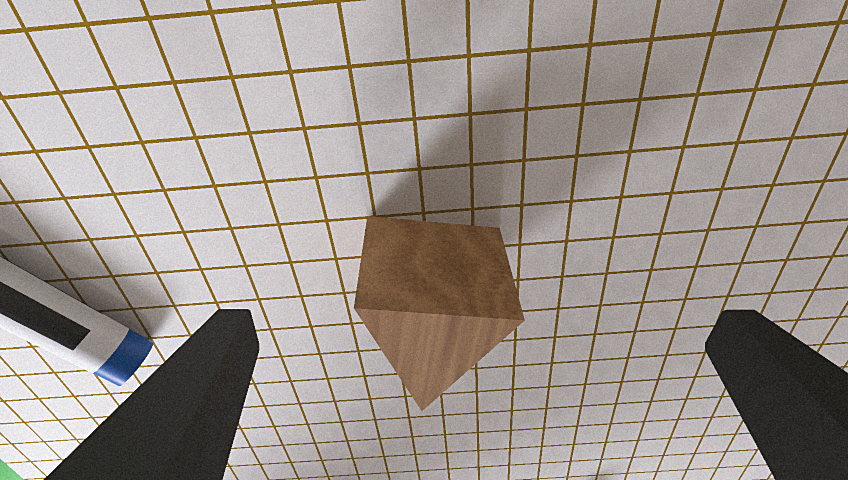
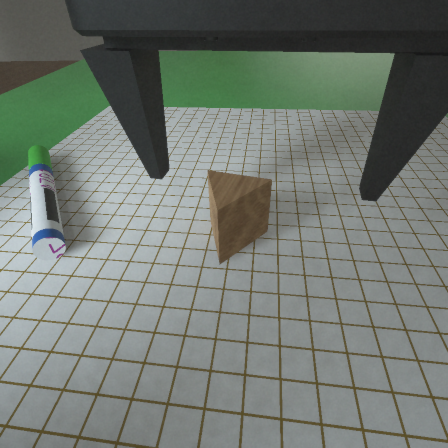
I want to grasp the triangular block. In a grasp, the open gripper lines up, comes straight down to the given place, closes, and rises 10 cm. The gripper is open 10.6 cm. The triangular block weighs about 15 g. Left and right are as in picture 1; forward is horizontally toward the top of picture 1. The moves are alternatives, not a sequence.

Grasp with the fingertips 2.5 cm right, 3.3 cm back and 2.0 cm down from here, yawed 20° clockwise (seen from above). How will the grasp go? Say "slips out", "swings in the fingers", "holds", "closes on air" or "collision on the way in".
collision on the way in

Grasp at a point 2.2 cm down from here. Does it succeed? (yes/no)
yes

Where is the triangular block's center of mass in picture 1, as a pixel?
(431, 297)

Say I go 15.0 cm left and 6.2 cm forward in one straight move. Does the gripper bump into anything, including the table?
No.

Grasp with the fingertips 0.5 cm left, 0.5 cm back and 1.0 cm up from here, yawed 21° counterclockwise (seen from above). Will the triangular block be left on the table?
Yes

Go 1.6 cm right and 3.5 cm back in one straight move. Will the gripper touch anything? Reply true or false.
false

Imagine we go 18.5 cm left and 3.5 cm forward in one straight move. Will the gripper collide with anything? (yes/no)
yes

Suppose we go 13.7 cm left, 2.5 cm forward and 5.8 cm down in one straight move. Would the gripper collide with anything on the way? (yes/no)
yes

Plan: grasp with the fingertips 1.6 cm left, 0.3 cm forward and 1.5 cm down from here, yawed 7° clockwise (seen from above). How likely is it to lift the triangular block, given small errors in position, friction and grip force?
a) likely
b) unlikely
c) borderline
a

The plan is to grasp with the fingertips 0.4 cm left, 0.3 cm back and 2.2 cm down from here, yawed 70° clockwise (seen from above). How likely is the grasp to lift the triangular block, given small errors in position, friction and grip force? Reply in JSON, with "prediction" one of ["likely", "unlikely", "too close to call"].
{"prediction": "too close to call"}
